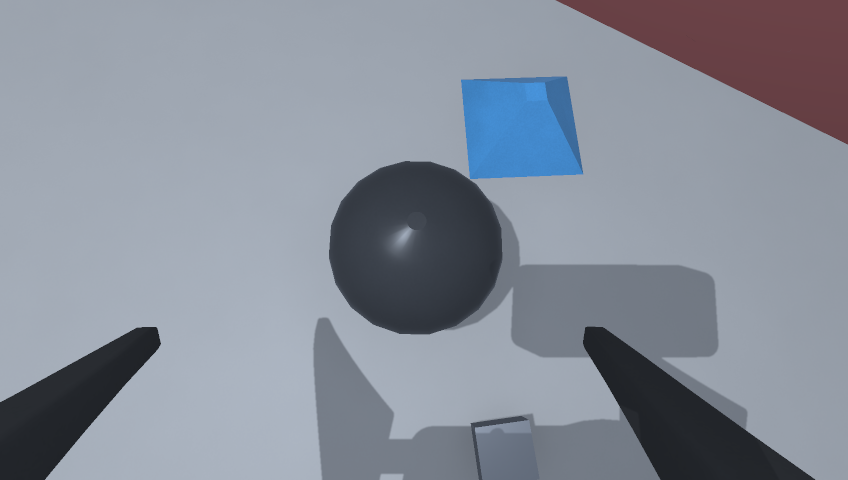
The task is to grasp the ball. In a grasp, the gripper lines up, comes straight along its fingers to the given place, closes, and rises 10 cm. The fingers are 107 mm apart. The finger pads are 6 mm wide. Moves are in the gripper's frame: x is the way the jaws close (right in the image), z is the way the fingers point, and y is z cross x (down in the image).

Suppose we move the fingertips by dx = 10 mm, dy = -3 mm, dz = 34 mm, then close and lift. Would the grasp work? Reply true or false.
false

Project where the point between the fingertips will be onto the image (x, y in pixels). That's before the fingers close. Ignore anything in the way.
[413, 270]

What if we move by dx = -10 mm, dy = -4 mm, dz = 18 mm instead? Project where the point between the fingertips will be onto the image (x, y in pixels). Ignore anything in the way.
[344, 290]

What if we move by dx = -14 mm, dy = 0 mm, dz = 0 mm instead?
[317, 335]

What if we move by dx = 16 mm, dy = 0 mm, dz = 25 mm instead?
[432, 291]

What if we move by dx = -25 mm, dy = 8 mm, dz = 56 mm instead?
[321, 273]

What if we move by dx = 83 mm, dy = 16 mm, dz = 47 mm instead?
[610, 304]

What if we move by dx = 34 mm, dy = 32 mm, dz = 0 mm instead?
[500, 436]

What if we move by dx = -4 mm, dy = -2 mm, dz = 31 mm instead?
[371, 276]
